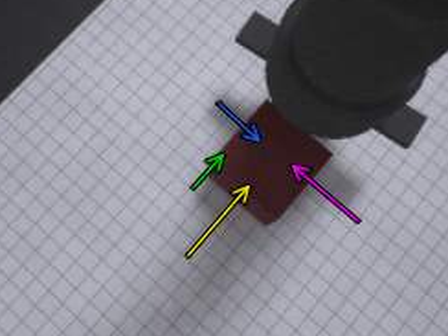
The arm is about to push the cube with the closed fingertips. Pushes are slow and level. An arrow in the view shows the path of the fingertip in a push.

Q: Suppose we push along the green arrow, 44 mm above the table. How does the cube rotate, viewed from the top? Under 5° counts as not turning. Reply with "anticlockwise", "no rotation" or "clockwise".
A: clockwise
